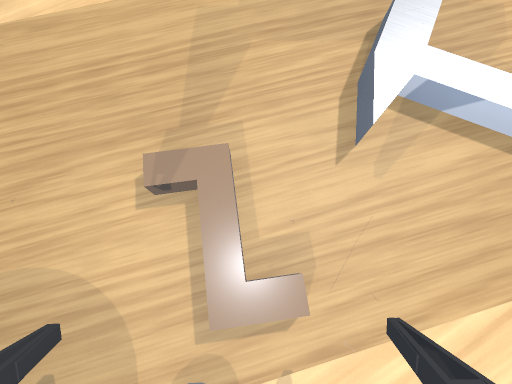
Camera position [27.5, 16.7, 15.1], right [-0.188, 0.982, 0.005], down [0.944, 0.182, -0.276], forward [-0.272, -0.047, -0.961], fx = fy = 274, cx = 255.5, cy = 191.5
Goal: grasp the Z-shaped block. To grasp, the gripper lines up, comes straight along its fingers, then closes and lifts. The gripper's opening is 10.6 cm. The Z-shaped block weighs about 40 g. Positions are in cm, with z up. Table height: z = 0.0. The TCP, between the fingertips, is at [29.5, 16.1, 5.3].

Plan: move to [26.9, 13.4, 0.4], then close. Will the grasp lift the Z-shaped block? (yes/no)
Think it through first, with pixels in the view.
Open fingertips: [93, 248] and [295, 245]
Their height above the table: 0.4 cm
Way in: clear.
The fingers overlap it by 1.5 cm from their tips.
Width at the pads: 1.8 cm
Once gripped, the pads press on it head-on.
Weight: about 40 g
Center of mass: [221, 230]
The pads can hold that.
Answer: yes

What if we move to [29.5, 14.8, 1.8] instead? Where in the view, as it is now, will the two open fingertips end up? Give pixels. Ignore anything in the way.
[85, 308] and [321, 304]

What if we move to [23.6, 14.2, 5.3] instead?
[71, 157] and [346, 153]
